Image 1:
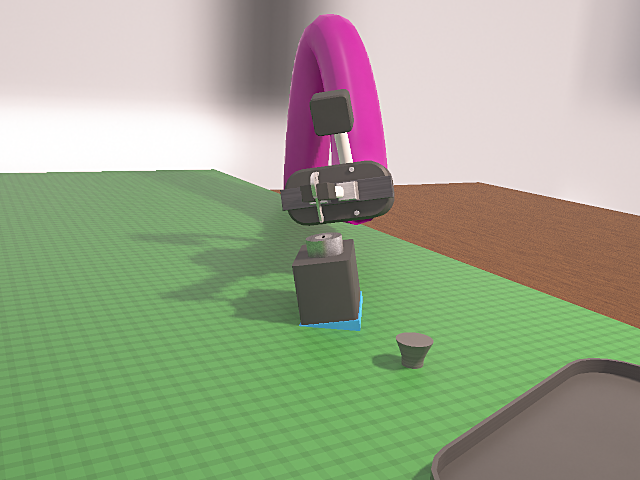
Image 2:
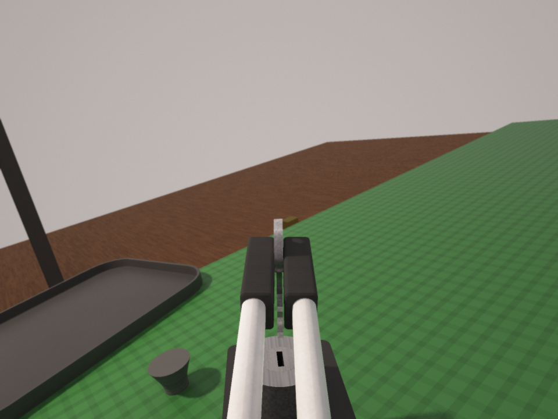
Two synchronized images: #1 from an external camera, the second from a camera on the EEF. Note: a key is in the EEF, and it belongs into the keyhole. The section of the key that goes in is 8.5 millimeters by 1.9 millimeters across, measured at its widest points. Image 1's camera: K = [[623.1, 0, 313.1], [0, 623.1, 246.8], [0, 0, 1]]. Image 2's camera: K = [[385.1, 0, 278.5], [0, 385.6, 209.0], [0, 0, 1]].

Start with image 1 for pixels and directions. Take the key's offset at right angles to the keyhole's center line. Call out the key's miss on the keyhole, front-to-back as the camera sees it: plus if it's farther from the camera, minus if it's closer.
+3.5 mm
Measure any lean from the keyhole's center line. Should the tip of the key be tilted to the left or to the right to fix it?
The tip should be tilted to the left.
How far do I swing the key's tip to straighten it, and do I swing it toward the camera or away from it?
14°, toward the camera
